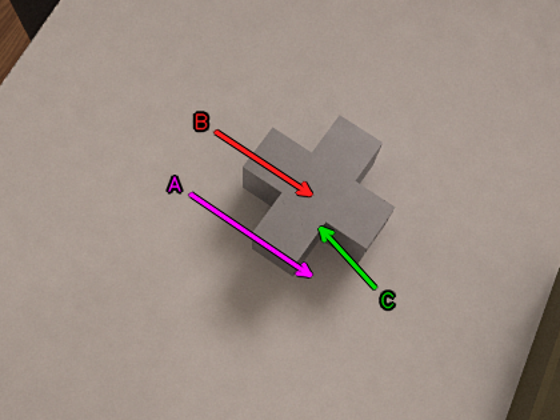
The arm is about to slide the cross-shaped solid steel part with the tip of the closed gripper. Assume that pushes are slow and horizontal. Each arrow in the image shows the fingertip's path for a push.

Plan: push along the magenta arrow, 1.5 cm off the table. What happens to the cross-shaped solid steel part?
It slides, and turns counterclockwise by about 45° (seen from above).
